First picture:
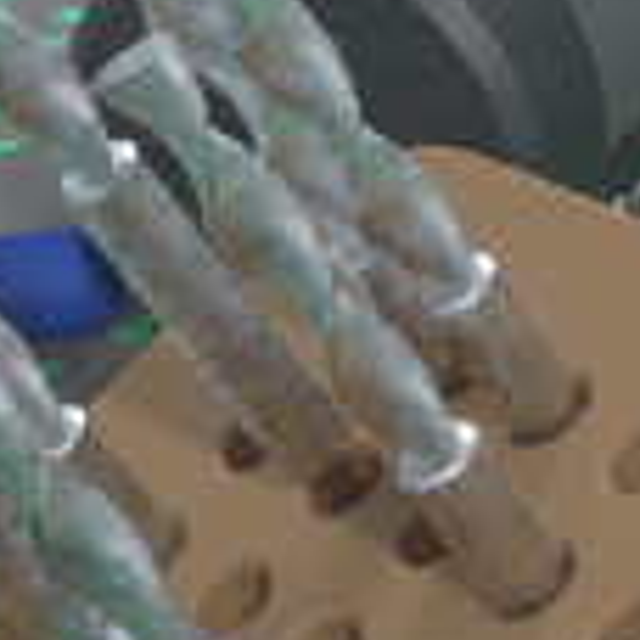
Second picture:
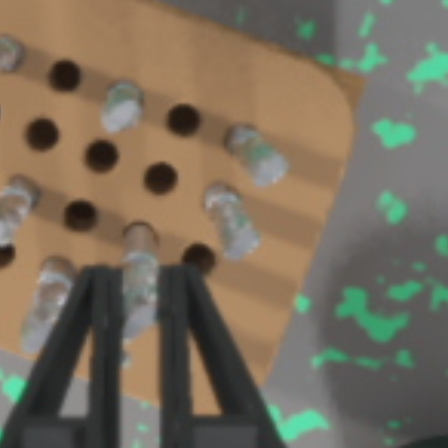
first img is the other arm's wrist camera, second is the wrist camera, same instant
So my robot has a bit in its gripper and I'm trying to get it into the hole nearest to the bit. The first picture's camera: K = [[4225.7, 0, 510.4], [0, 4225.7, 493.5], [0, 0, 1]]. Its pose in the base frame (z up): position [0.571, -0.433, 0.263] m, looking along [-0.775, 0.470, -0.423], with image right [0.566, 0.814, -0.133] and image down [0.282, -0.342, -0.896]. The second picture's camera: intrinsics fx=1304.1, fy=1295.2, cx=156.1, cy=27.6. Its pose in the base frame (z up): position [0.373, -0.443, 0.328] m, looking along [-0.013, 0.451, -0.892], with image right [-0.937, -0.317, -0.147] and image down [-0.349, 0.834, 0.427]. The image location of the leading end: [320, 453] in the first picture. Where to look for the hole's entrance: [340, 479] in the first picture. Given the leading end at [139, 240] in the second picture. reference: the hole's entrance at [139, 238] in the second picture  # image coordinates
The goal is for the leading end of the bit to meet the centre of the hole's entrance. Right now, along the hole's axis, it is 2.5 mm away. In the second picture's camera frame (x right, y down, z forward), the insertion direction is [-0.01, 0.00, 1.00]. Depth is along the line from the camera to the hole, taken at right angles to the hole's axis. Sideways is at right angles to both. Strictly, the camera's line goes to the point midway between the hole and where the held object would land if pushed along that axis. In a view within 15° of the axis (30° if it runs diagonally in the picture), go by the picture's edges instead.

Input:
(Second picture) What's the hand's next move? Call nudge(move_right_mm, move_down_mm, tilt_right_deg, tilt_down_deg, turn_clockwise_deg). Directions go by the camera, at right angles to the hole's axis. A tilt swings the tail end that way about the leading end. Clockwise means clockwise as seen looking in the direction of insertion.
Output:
nudge(0.0, 0.0, 0, 0, 0)
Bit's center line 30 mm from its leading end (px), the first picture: [53, 117]
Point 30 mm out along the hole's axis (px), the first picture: [76, 146]
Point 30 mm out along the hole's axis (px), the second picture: [139, 272]
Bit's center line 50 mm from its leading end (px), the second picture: [139, 307]
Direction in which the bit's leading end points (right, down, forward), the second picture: [-0.01, 0.00, 1.00]
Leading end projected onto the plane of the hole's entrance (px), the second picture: [139, 238]
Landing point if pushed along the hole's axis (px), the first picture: [340, 479]
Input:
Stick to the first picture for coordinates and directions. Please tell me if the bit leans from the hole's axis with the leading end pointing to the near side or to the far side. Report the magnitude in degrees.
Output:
0 degrees
